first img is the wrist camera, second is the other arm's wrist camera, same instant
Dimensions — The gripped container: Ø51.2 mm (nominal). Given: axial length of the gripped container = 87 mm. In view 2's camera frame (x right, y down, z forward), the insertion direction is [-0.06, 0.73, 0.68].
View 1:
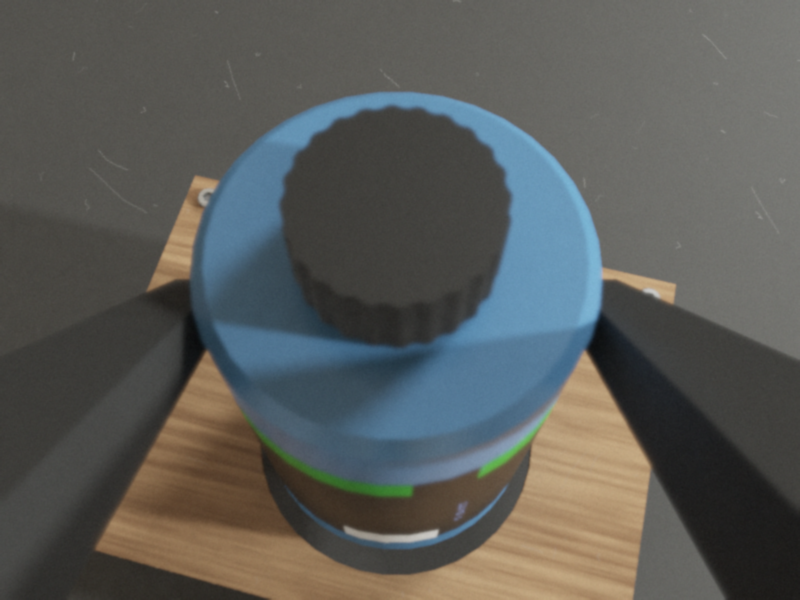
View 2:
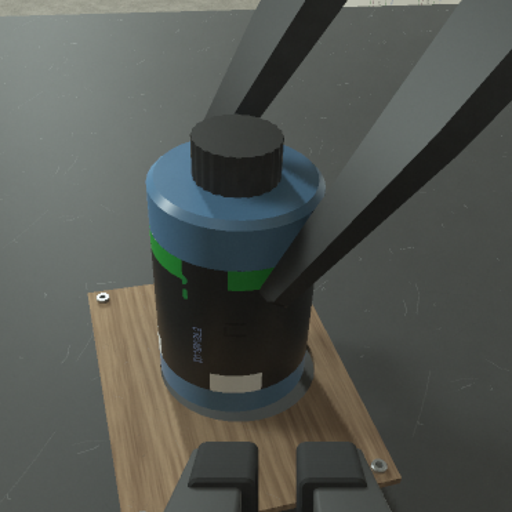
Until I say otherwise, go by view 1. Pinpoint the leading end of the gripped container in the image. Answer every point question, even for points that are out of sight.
[396, 421]
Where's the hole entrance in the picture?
[395, 433]
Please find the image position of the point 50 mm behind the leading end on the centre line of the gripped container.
[395, 329]
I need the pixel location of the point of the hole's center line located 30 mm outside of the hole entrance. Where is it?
[395, 387]
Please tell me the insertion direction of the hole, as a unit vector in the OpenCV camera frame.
[0.00, 0.41, 0.91]
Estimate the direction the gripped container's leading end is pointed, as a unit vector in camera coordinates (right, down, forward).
[0.00, 0.40, 0.91]
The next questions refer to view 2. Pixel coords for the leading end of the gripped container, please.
[233, 361]
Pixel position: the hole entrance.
[238, 362]
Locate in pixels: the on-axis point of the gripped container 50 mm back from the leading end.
[235, 247]
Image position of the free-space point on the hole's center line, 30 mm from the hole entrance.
[239, 298]
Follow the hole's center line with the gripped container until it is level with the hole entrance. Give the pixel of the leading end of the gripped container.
[233, 364]
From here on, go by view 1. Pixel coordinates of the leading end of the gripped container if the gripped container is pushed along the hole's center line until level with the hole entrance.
[396, 423]
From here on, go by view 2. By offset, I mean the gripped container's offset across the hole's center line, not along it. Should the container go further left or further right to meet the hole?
right
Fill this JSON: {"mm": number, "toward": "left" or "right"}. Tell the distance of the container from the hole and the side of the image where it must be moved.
{"mm": 2, "toward": "right"}
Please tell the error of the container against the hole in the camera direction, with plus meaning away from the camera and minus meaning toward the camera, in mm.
-1 mm
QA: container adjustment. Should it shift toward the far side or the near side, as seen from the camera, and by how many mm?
Far side, 1 mm
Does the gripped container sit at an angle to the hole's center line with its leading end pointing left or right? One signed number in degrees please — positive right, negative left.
0
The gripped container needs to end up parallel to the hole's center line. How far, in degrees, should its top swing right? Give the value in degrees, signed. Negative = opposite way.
0
